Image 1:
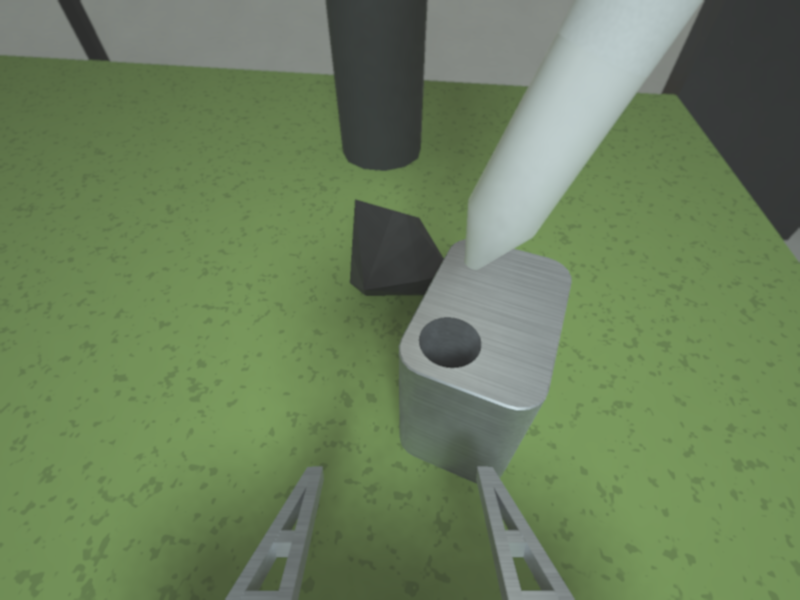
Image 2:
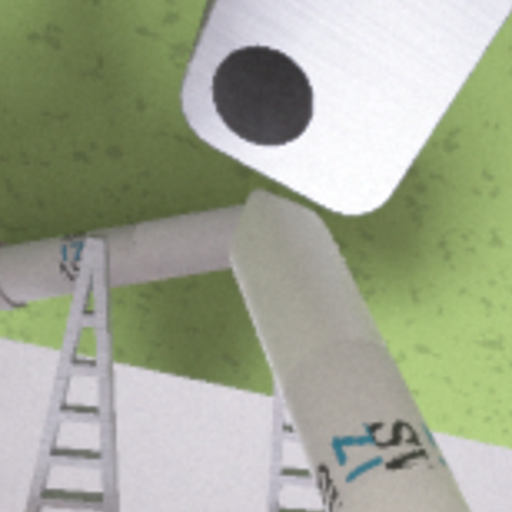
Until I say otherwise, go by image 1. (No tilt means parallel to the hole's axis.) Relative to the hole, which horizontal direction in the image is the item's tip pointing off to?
Left
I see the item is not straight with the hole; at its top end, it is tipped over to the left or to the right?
It is tipped to the right.
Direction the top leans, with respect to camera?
Away from the camera.
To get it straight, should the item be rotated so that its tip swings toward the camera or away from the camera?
Away from the camera
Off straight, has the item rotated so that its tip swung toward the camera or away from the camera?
Toward the camera
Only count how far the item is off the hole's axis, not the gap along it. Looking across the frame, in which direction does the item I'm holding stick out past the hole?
To the right.
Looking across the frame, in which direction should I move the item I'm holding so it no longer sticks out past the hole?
To the left.
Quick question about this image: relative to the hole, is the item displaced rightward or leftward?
It's displaced rightward.
